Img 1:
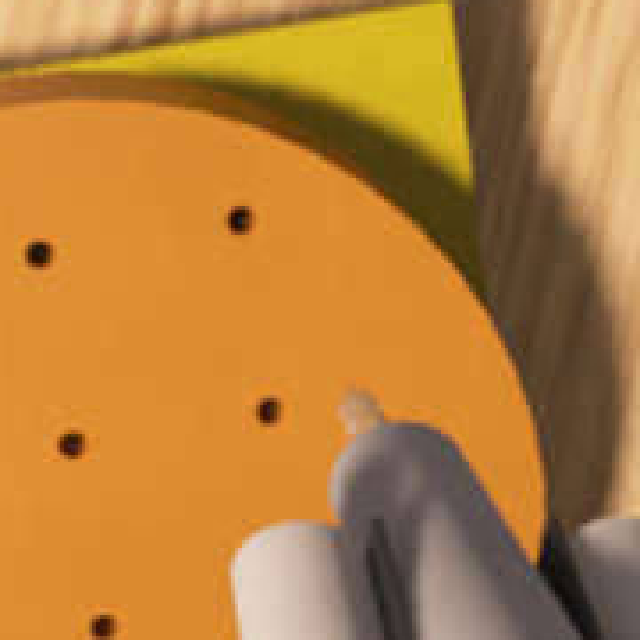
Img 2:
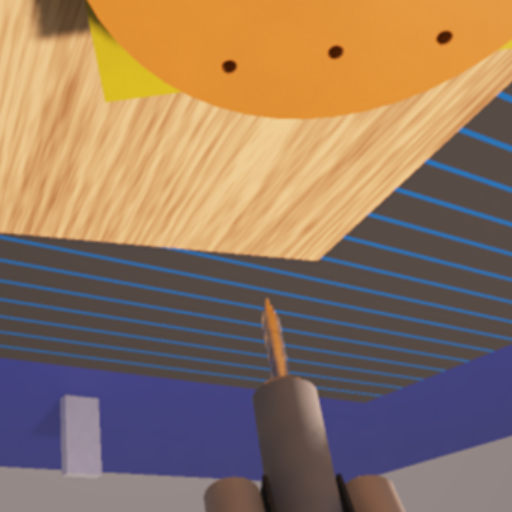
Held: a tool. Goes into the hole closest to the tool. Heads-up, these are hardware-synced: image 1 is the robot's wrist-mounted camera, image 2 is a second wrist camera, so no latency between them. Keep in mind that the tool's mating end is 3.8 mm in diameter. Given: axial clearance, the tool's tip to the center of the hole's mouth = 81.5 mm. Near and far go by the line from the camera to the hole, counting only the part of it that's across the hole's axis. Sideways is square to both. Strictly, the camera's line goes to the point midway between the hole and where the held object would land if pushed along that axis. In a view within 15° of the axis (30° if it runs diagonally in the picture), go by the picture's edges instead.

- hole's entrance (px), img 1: (242, 221)
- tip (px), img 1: (347, 387)
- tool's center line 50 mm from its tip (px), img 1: (472, 625)
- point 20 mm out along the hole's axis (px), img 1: (261, 261)
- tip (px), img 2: (266, 299)
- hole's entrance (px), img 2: (228, 67)
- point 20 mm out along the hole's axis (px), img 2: (237, 110)
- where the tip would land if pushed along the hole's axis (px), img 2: (226, 82)
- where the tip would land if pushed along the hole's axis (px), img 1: (242, 186)

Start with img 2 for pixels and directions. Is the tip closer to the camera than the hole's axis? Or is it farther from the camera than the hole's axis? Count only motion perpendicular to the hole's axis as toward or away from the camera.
farther

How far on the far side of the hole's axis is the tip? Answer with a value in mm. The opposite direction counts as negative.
+5.1

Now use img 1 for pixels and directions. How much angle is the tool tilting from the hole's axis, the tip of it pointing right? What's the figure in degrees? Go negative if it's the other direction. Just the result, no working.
0
